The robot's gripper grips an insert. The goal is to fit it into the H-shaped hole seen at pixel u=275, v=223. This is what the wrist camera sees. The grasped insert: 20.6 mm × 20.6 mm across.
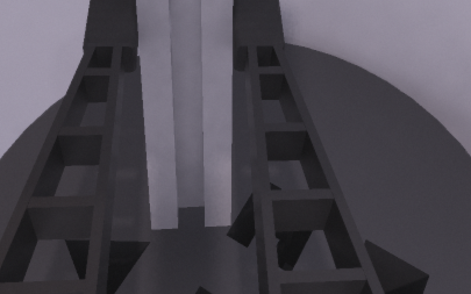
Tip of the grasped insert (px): (191, 199)
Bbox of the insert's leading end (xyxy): [155, 173, 226, 228]
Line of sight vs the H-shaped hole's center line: 25.1°
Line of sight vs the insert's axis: 43.2°
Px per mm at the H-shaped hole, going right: 3.4
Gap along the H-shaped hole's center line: 14.0 mm
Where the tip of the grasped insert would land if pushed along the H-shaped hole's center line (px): (191, 222)
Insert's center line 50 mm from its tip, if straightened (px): (192, 94)
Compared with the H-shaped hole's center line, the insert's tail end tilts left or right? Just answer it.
Left
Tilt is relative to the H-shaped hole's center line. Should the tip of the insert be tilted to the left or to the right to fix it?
The tip should be tilted to the left.
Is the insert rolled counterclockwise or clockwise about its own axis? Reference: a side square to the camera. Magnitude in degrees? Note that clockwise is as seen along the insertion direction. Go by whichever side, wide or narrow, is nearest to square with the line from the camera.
Clockwise, 1.4°
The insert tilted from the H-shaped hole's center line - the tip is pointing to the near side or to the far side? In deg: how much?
Near side, 16.6°
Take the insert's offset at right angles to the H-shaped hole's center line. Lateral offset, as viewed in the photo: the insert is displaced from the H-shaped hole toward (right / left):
Left
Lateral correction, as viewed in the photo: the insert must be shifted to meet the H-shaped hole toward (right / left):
Right
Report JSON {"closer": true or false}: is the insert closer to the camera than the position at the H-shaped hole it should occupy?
{"closer": true}
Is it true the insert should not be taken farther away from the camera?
No
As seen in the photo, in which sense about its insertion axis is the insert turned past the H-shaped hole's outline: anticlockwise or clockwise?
anticlockwise
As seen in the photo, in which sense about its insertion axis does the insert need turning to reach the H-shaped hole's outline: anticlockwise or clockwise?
clockwise
